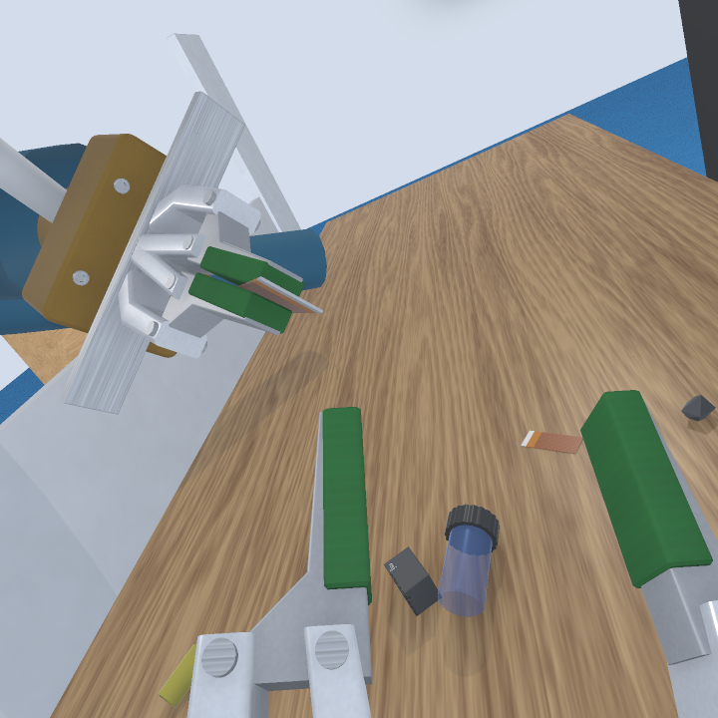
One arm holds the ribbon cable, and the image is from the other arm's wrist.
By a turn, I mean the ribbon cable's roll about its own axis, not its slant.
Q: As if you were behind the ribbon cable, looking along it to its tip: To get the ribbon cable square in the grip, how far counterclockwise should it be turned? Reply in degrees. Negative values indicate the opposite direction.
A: -4.1

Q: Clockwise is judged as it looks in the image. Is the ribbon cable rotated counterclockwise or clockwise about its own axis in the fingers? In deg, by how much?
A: 4.1° clockwise
